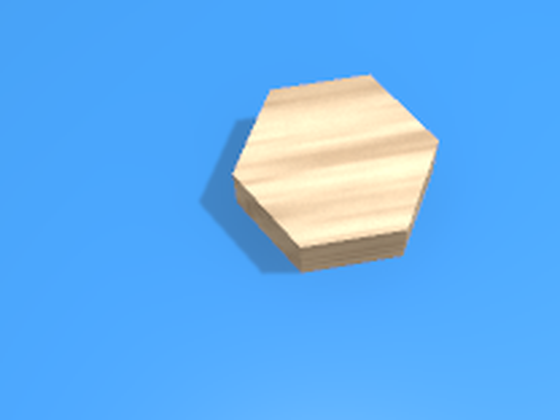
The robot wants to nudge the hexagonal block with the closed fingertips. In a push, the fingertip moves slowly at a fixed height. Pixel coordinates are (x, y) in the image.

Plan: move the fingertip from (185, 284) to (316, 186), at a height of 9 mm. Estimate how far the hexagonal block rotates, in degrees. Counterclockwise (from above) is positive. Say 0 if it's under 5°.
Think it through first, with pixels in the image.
In the image, it goes mostly right.
The center of mass is at (336, 172).
The push's line passes through the center of mass.
Pushing right, through the center of mass, slides it with almost no turn.
Answer: 0
